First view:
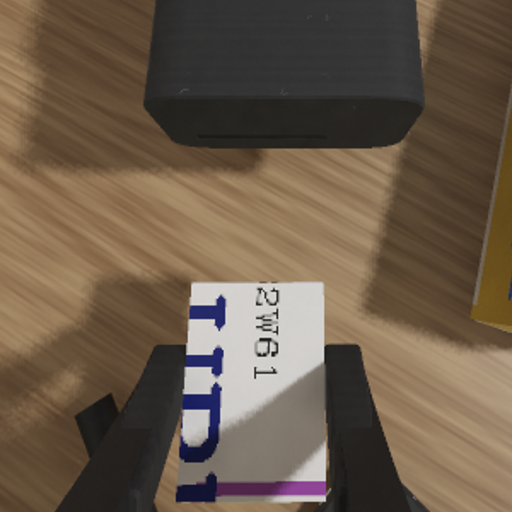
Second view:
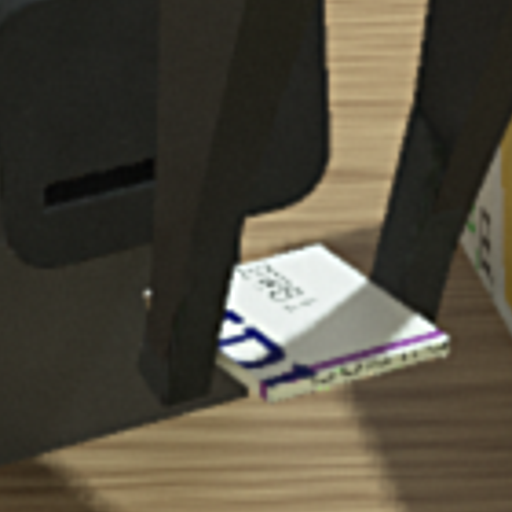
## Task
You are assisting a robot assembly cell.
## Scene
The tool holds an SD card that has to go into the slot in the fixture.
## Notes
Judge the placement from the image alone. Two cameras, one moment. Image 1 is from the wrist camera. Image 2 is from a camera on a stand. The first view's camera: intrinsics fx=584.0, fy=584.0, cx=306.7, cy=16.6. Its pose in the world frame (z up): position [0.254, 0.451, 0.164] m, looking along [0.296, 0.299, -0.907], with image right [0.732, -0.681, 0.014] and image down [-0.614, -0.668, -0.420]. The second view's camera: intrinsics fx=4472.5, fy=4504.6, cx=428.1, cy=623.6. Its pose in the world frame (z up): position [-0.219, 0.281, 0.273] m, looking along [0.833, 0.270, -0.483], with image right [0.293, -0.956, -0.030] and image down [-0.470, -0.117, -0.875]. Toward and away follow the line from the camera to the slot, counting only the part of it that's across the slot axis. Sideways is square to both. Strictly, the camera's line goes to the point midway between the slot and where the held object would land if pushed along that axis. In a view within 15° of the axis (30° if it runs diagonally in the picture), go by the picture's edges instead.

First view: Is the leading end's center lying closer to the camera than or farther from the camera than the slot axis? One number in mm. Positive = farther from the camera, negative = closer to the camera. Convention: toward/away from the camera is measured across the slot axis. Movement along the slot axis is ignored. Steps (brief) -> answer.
The first view: leading end at [258, 282], slot at [261, 137]
The second view: leading end at [232, 275], slot at [134, 175]
Let g be the gap along the axis, d the offset away from the first view's camera, and s the offset to the right in the first view
s ≈ 0.3 mm
In the first view it looks 26.0 mm out along the axis: 0.97 g + 0.23 d = 26.0
In the second view it looks 2.7 mm across the axis (down is positive): 0.75 d - 0.66 s = 2.7
Solving: g = 25.9 mm, d = 3.9 mm
=> 3.9
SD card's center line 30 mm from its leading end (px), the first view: [251, 485]
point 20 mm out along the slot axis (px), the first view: [257, 246]
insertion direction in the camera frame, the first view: [0.00, -0.91, 0.42]
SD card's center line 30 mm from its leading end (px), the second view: [352, 364]
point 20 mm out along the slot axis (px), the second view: [208, 229]
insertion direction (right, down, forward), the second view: [-0.50, -0.41, 0.76]
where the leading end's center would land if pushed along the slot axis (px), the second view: [137, 204]
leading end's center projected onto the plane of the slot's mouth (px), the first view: [262, 142]

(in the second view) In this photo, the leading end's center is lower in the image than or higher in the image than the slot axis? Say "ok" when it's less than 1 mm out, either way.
lower

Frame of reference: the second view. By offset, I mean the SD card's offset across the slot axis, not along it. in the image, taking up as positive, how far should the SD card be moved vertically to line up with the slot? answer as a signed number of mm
+2.7 mm
